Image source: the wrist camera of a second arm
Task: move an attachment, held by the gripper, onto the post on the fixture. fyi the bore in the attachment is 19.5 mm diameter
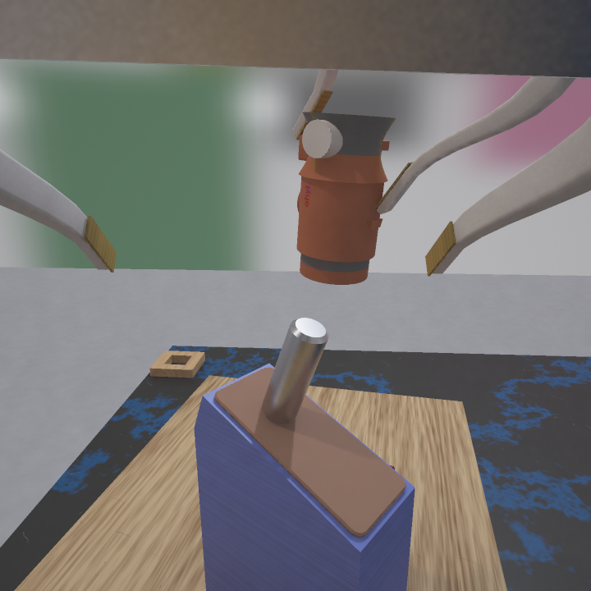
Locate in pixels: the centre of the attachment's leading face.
(333, 273)

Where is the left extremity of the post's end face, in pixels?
(295, 321)

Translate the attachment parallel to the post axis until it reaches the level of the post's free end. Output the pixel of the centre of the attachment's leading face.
(313, 325)

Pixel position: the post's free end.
(310, 327)

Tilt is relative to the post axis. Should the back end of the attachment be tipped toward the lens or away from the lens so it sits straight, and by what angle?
Toward the lens, 6°

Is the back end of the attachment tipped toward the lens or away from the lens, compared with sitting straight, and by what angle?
Away from the lens, 6°

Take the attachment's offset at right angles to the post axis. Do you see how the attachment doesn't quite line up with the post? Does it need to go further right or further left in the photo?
It needs to go further left.

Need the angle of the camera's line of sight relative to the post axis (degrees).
58

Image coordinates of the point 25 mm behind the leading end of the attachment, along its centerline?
(339, 213)

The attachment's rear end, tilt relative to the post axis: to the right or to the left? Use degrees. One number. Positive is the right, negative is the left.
-15

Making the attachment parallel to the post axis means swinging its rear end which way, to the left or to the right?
Right

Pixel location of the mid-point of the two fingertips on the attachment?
(338, 173)

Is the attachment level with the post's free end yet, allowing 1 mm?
No

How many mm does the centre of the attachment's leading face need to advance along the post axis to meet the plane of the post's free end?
27 mm

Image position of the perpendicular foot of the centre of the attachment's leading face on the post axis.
(330, 274)

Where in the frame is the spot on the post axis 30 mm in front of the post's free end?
(333, 269)

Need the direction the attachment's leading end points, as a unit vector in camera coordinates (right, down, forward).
[-0.06, 0.93, 0.36]
